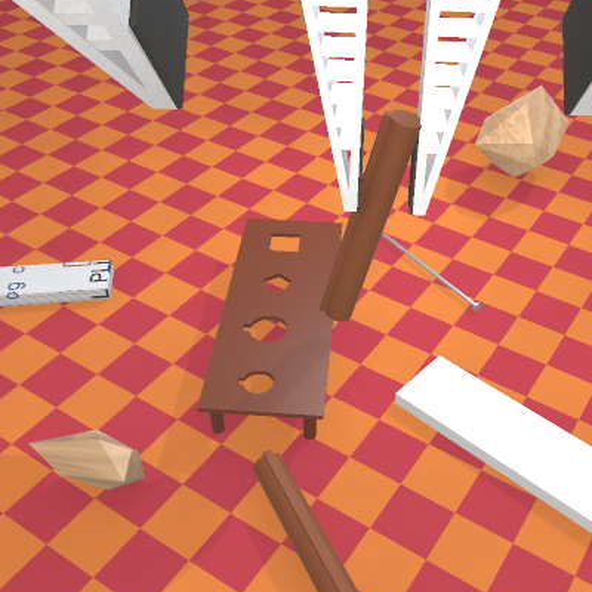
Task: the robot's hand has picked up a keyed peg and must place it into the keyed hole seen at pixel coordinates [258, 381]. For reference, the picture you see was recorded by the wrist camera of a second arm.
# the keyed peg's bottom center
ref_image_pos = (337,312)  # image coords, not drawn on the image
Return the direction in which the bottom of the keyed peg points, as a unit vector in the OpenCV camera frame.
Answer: [-0.25, 0.73, 0.64]
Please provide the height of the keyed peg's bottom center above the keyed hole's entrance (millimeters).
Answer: 11
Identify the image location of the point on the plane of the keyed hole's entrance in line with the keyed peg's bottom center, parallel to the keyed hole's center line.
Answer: (337,331)
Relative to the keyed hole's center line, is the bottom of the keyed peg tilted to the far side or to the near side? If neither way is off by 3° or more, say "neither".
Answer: neither
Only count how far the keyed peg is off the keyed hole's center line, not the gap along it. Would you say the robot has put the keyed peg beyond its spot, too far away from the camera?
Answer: Yes
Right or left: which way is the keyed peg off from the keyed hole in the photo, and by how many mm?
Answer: Right, 32 mm
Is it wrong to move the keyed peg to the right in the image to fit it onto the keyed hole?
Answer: Yes
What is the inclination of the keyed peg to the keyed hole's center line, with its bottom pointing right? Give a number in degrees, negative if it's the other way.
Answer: -14
